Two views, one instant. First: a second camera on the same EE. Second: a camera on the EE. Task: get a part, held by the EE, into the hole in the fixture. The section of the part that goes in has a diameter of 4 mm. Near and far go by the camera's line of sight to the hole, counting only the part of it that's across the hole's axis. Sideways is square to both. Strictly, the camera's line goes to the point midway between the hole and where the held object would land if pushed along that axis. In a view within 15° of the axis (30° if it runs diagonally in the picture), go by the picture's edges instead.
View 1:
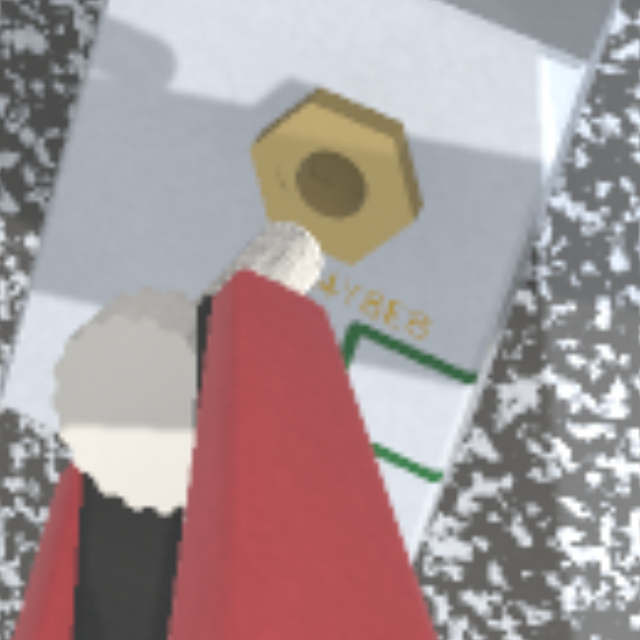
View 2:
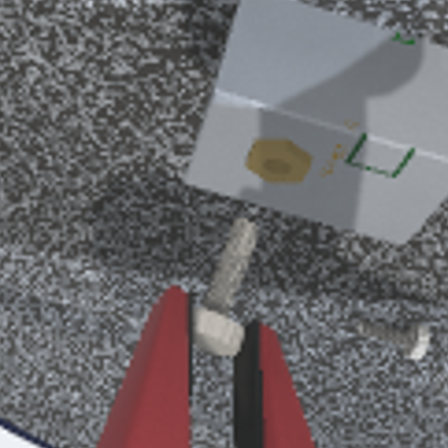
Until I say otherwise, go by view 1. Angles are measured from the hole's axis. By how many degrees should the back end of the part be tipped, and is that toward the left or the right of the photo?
7°, toward the right.

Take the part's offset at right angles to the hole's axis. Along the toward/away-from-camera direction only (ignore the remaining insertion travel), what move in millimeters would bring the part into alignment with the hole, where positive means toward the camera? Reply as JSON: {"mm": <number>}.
{"mm": -2.5}

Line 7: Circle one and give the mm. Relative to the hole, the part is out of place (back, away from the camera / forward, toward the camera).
Forward, toward the camera, 2.5 mm

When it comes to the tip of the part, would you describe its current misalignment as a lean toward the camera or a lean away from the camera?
Away

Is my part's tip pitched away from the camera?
Yes.
